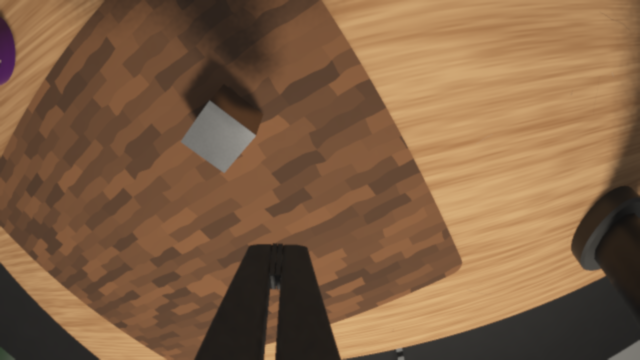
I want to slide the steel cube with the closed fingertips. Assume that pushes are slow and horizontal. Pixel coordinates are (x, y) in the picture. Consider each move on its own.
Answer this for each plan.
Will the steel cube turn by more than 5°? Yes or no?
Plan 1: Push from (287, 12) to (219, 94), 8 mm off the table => Yes
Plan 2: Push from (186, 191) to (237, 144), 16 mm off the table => Yes
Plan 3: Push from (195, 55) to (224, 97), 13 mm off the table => Yes
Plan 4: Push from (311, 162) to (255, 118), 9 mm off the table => Yes
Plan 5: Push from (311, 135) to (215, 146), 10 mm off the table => Yes
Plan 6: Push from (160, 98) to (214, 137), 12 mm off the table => Yes
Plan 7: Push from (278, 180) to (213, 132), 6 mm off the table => Yes
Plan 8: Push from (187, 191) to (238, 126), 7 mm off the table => Yes
